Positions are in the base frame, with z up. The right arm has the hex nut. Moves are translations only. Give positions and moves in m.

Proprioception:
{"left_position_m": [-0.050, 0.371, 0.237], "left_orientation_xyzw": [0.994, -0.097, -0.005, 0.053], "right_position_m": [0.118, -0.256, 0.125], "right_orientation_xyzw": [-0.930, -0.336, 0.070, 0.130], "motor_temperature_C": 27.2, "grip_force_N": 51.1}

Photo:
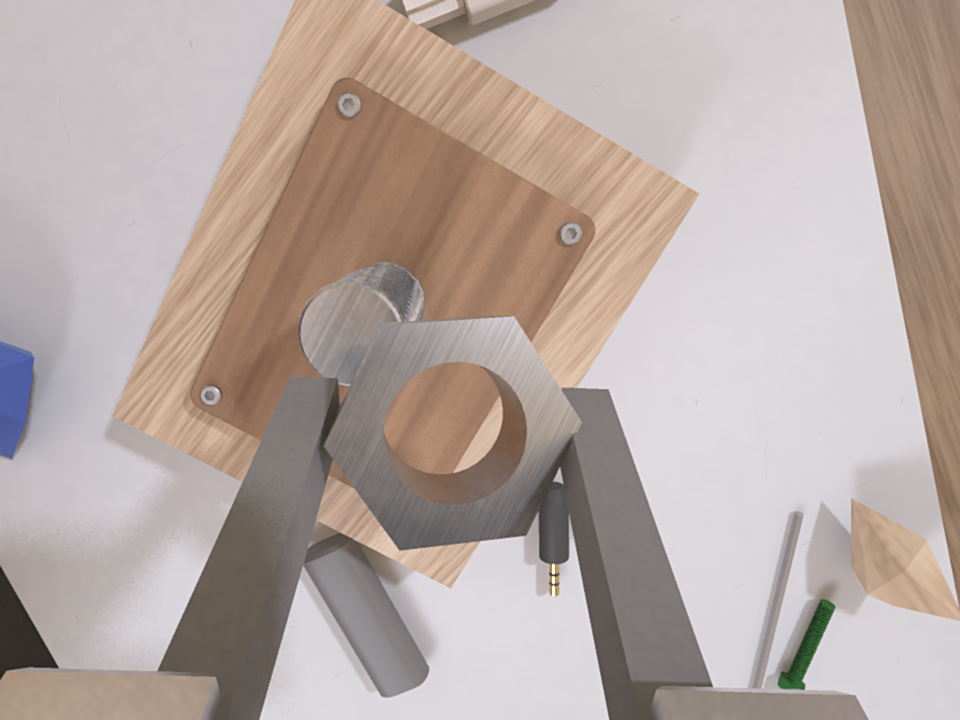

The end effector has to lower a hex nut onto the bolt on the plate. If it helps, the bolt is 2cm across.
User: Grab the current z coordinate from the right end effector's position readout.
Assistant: 0.125 m
